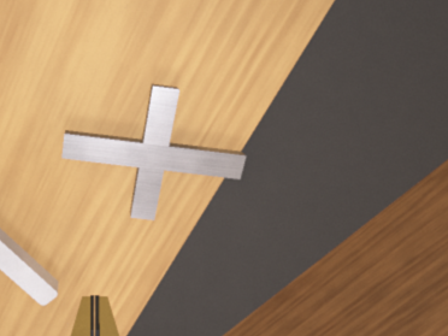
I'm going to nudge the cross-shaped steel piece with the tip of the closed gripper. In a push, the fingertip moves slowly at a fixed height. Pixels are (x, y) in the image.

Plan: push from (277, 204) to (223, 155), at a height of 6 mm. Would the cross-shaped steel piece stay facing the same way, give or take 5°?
No
